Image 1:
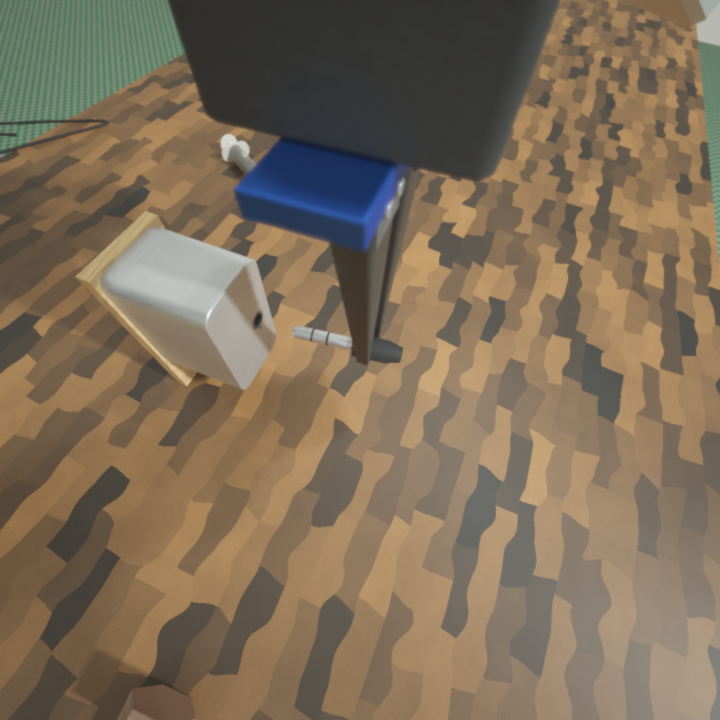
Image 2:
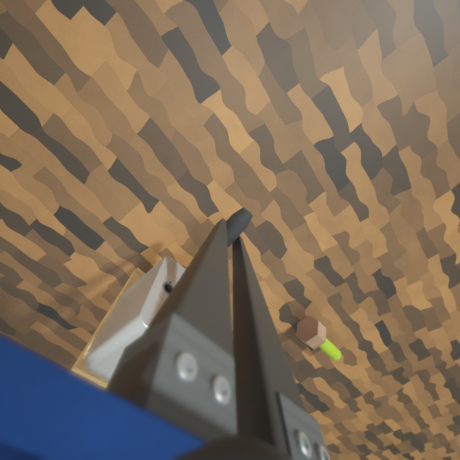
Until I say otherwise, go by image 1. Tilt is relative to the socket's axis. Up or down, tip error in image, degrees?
Down 7°
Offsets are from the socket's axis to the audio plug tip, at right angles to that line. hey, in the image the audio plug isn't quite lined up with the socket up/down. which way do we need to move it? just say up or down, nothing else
down
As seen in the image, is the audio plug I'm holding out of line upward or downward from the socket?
upward
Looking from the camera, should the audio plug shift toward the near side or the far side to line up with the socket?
Far side
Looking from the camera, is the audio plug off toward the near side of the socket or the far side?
Near side
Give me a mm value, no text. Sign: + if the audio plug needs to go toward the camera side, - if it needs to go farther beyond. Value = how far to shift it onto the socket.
-3.4
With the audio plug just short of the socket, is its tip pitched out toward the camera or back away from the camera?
Out toward the camera
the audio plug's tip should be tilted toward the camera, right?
no
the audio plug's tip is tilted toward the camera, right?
yes
